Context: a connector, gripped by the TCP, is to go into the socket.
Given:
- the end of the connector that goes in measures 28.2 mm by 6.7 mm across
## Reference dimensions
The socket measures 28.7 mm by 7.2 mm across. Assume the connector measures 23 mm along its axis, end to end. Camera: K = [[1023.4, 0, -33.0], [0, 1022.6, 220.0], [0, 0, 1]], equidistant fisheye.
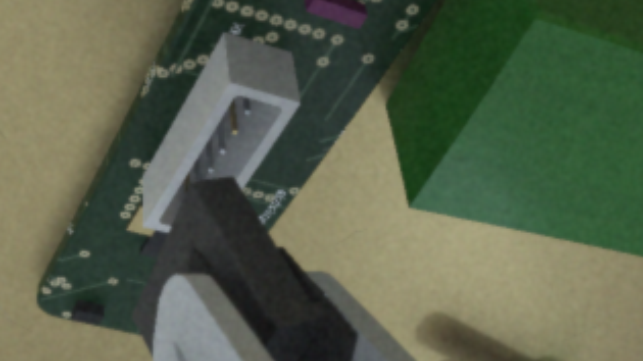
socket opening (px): (217, 169)
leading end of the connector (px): (179, 249)
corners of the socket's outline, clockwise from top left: (236, 94), (284, 108), (200, 233), (157, 222)
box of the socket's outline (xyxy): [157, 94, 284, 233]
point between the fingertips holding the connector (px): (225, 317)
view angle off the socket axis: 48 degrees
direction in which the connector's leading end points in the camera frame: [-0.31, -0.75, 0.59]
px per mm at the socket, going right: 7.0
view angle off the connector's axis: 61 degrees
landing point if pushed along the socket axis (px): (176, 166)
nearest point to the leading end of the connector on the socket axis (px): (222, 251)
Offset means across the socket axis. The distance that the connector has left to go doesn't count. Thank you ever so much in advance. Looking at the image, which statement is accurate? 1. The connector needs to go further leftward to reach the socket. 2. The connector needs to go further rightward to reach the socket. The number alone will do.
2
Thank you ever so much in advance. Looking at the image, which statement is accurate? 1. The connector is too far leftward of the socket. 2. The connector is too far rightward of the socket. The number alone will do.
1
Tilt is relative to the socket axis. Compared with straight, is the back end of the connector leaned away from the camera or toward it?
Away from the camera
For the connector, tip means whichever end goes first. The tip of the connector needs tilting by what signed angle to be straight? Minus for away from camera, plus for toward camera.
-6°
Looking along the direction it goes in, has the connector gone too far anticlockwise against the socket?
Yes
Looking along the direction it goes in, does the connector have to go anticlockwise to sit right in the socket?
No
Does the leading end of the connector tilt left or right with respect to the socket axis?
left
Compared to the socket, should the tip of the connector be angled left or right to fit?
Right.
